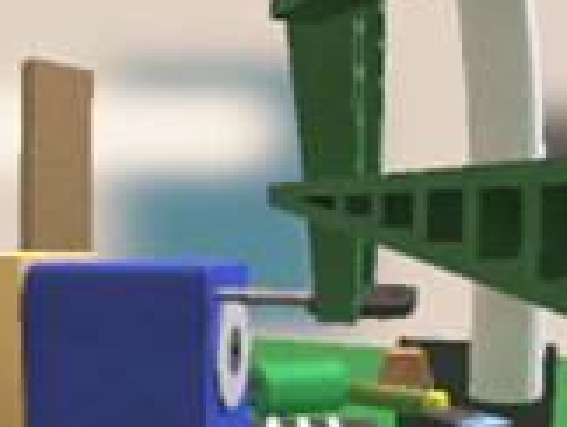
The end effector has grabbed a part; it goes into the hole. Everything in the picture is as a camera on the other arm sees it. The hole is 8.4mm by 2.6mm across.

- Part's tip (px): [216, 294]
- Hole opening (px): [235, 350]
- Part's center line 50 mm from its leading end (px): [416, 301]
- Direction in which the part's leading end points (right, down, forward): [-0.93, -0.01, 0.37]
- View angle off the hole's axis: 75°
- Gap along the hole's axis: 0.2 mm
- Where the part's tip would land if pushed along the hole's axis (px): [215, 294]
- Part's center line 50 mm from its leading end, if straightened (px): [416, 297]
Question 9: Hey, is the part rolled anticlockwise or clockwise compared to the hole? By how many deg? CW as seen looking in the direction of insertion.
Can't tell exactly from this view: somewhere between 15° clockwise and 36° anticlockwise. I'd look again from closer, or from another side.
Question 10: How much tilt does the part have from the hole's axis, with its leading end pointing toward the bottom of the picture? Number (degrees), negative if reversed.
-1
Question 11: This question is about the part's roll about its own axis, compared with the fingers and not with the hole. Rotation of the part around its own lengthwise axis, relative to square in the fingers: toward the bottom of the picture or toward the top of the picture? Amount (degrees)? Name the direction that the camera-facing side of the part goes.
Unclear from this view: somewhere between 35° up and 16° down. A closer look or another angle would help.
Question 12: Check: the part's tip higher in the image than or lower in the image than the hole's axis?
Higher
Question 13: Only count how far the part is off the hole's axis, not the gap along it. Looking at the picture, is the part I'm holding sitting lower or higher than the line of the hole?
higher
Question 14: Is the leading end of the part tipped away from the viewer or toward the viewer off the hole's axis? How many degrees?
Away, 3°
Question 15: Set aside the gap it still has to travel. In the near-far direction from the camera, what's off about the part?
It's too near the camera.
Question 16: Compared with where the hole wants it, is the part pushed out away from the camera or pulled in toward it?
Pulled in
